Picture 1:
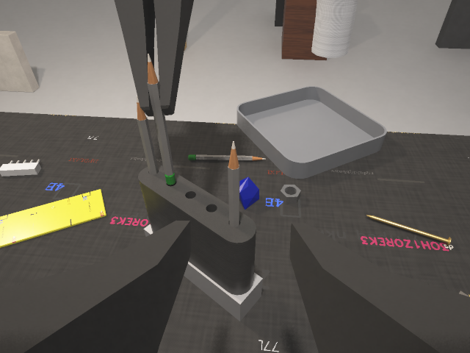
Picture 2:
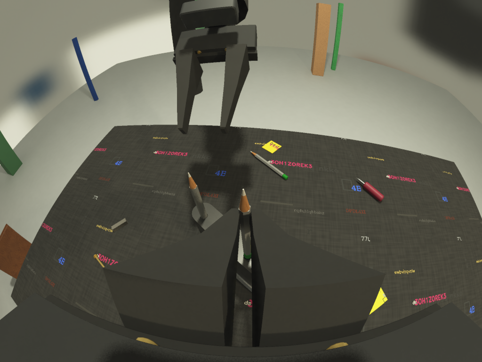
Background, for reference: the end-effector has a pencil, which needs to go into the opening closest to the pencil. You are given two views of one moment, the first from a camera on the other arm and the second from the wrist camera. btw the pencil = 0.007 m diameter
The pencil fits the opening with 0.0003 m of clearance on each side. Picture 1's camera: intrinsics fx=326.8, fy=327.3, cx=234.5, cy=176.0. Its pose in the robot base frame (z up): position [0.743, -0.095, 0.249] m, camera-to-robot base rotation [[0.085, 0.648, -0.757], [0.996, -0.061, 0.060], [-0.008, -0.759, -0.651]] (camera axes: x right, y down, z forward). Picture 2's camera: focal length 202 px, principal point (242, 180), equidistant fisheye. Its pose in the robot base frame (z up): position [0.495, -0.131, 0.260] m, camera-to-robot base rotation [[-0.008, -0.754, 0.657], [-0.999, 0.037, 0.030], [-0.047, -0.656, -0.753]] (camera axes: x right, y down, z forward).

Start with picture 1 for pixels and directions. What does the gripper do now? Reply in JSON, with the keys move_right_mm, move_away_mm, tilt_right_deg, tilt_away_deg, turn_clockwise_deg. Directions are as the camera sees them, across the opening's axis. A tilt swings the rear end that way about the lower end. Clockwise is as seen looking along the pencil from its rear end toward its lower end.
{"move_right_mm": 0.1, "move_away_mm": 0.0, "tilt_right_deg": 0, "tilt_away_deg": 0, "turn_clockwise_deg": 0}
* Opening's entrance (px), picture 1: (171, 182)
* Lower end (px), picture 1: (171, 182)
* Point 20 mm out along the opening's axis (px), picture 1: (167, 161)
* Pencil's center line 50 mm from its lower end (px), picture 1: (160, 124)
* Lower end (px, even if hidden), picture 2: (247, 255)
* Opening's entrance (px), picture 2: (247, 255)
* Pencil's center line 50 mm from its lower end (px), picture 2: (246, 230)
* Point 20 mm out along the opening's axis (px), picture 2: (247, 247)
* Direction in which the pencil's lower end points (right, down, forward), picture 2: [0.05, 0.65, 0.76]
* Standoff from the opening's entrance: 0.2 mm
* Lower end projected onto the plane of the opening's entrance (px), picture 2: (247, 255)
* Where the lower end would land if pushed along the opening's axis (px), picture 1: (171, 182)
